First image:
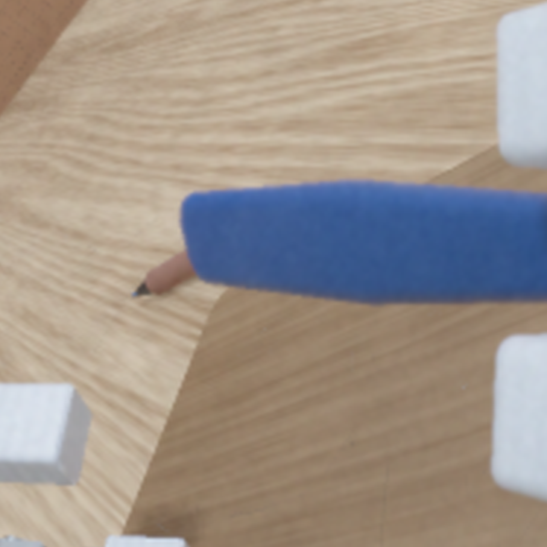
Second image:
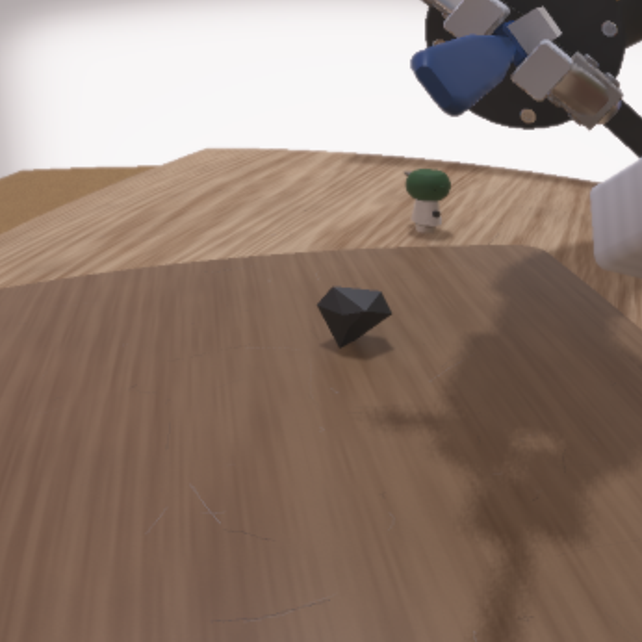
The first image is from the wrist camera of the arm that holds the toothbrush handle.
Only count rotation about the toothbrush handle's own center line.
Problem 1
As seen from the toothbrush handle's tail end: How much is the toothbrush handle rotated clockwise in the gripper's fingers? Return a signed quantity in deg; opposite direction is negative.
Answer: -16
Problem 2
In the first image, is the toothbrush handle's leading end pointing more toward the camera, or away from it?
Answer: Away
